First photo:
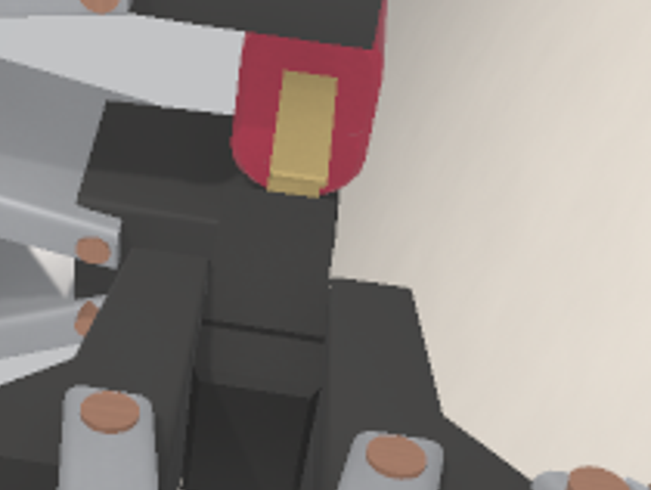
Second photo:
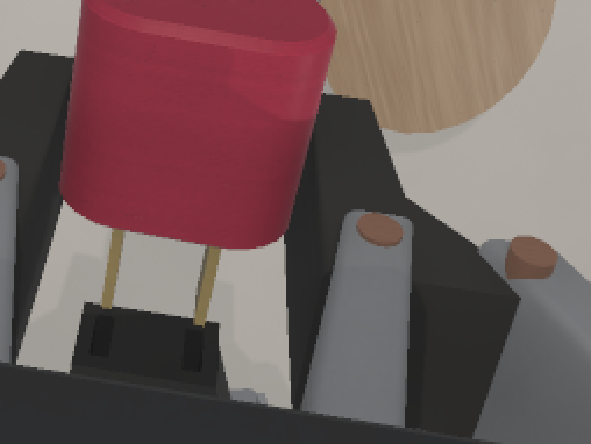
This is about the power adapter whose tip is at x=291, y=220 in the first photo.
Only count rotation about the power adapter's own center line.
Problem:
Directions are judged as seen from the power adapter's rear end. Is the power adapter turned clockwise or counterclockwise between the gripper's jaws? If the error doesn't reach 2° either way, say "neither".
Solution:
neither

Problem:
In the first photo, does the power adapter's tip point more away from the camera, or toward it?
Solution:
Toward
